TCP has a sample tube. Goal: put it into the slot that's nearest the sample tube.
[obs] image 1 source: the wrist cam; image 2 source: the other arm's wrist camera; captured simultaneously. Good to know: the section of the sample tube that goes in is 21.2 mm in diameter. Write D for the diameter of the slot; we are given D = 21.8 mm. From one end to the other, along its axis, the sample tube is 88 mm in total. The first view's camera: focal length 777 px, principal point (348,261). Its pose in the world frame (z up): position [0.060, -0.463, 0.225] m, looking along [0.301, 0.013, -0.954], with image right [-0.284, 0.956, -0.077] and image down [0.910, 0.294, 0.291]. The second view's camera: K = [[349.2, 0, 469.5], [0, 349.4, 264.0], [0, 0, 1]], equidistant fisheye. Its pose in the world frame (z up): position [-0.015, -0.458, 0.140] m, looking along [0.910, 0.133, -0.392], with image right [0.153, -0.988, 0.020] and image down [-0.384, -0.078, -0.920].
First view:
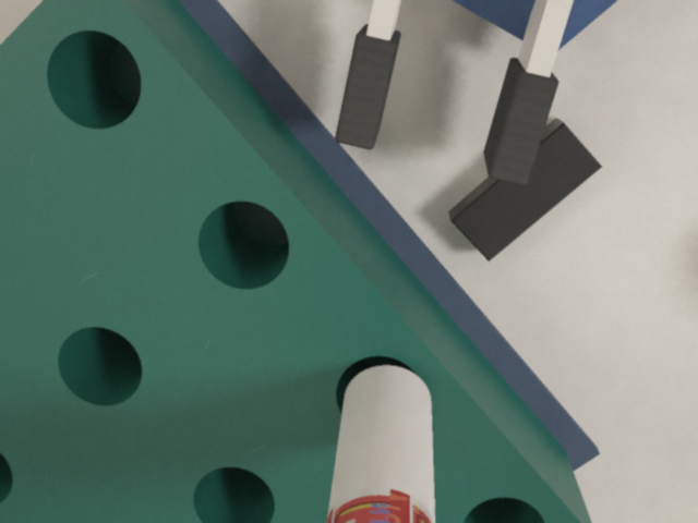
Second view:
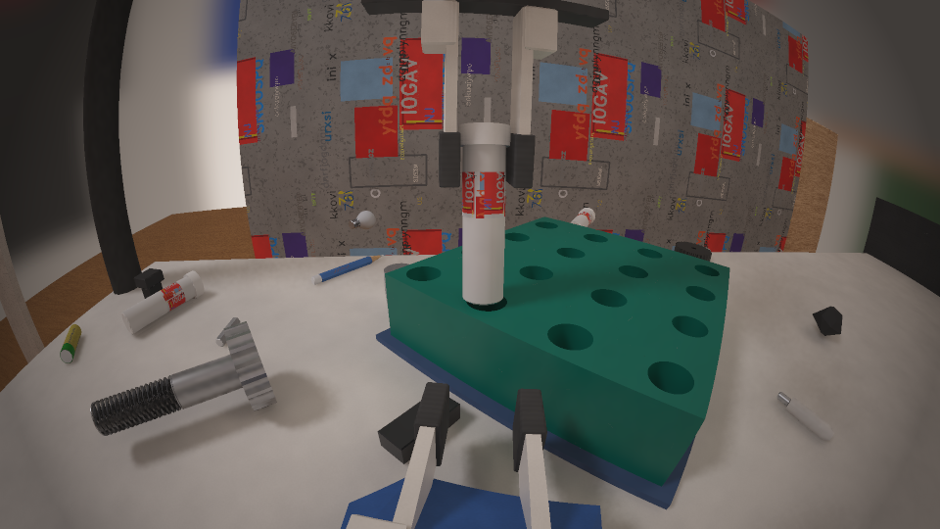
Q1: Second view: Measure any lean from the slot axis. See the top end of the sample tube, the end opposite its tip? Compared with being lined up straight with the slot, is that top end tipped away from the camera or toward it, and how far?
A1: Away from the camera, 8 degrees.
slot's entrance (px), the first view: (379,396)
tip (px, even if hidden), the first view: (387,399)
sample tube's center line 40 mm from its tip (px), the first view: (381,517)
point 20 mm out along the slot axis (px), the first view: (376,437)
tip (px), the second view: (482,298)
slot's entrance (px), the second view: (486,300)
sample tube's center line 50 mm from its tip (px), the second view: (483,202)
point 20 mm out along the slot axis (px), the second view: (488,266)
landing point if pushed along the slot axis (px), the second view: (482,300)
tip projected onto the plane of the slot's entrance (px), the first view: (387,397)
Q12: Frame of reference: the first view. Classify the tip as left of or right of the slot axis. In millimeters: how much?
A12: right, 2.0 mm
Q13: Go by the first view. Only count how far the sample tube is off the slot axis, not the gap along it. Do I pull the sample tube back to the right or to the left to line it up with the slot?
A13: left
